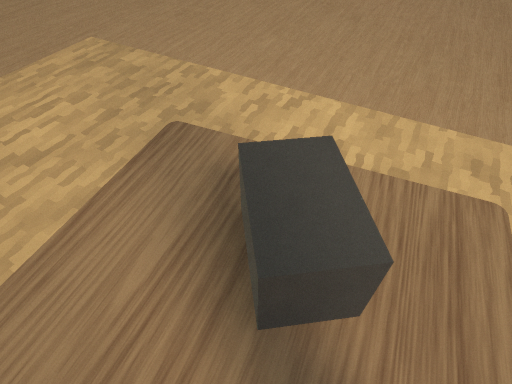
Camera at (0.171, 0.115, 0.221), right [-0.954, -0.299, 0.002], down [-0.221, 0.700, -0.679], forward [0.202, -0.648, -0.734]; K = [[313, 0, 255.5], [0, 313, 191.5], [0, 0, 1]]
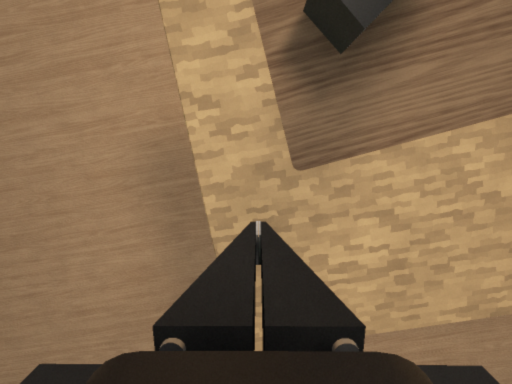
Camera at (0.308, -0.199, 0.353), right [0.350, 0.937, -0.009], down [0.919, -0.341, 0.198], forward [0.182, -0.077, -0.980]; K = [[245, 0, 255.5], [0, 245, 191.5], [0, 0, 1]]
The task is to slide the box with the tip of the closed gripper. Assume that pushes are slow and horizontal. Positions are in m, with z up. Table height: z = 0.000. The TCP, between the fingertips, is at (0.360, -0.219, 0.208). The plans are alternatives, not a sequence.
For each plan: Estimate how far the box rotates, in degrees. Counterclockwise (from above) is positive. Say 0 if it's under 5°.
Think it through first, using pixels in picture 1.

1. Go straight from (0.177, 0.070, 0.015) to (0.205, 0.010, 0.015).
Center of mass: (297, 227)
Path: (268, 375) to (254, 273)
Looking along the push, its line passes 0.034 m left of the center of mass.
Pushing on the left turns it clockwise.
Answer: -27

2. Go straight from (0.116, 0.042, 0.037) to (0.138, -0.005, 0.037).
Center of mass: (297, 227)
Path: (392, 349) to (358, 265)
Looking along the push, its line passes 0.034 m right of the center of mass.
Pushing on the right turns it counterclockwise.
Answer: 17

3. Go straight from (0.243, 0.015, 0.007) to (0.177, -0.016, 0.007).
Center of mass: (297, 227)
Path: (204, 271) to (299, 259)
Looking along the push, its line passes 0.009 m right of the center of mass.
Pushing on the right turns it counterclockwise.
Answer: 25

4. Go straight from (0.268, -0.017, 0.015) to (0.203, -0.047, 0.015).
Center of mass: (297, 227)
Path: (191, 223) to (277, 215)
Looking along the push, its line passes 0.030 m left of the center of mass.
Pushing on the left turns it clockwise.
Answer: -32

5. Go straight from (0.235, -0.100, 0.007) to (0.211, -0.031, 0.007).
Center of mass: (297, 227)
Path: (258, 172) to (262, 233)
Looking along the push, its line passes 0.024 m right of the center of mass.
Pushing on the right turns it counterclockwise.
Answer: 25

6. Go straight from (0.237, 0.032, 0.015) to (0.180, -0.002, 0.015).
Center of mass: (297, 227)
Path: (200, 288) to (291, 269)
Looking along the push, its line passes 0.020 m right of the center of mass.
Pushing on the right turns it counterclockwise.
Answer: 30

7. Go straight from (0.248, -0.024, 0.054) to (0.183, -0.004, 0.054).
Center of mass: (297, 227)
Path: (211, 190) to (293, 235)
Looking along the push, its line passes 0.019 m right of the center of mass.
Pushing on the right turns it counterclockwise.
Answer: 20

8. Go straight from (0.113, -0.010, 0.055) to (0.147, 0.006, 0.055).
Center of mass: (297, 227)
Path: (408, 254) to (348, 262)
Looking along the push, its line passes 0.042 m left of the center of mass.
Pushing on the left turns it clockwise.
Answer: -18
